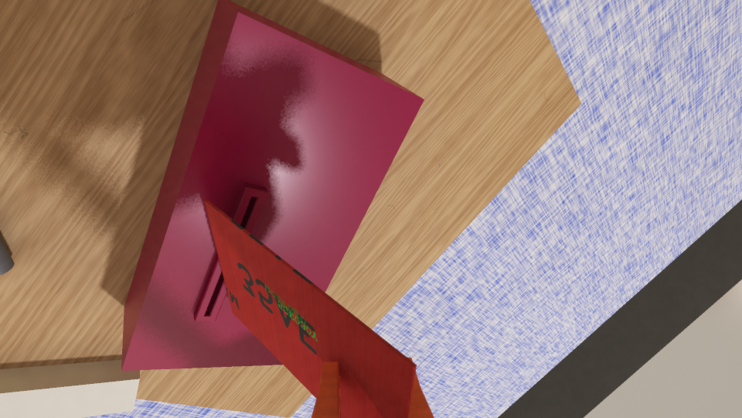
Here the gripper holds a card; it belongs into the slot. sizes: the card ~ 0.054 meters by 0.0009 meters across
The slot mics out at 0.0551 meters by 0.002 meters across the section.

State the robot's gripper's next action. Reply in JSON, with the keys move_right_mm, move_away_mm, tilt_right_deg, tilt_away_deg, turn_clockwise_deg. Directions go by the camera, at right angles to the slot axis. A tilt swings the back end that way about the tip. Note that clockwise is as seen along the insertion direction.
{"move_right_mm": 3.0, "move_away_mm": 2.9, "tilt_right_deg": -22, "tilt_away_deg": -1, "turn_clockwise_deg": 28}
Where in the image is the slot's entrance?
(229, 260)
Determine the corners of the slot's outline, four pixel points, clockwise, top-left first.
(251, 197), (256, 199), (210, 315), (204, 315)
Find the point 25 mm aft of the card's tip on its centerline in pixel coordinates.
(260, 298)
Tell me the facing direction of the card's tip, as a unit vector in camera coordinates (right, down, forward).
[-0.73, -0.41, 0.55]
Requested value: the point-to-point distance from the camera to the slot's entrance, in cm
16.2 cm
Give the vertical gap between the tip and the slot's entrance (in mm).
3.0
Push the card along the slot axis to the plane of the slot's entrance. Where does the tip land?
(219, 256)
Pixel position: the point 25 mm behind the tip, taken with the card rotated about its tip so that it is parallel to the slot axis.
(232, 310)
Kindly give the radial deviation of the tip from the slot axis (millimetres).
4.2
